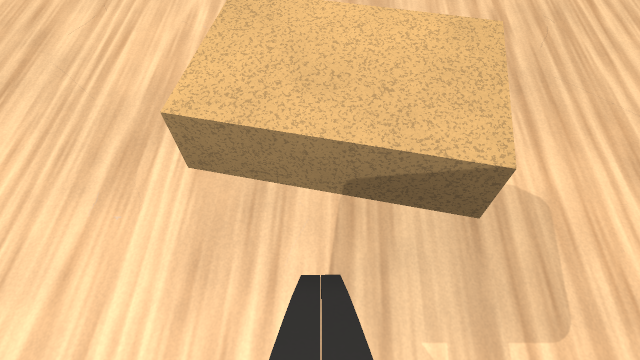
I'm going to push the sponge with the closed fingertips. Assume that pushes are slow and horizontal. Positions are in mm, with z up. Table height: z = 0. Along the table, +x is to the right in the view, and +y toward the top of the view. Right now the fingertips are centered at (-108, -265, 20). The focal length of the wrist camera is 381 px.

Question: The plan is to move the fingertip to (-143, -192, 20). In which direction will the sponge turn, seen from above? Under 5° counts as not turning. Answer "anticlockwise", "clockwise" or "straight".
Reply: clockwise

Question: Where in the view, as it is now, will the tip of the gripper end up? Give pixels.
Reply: (211, 64)

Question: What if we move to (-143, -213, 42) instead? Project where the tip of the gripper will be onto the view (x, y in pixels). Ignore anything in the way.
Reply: (179, 51)
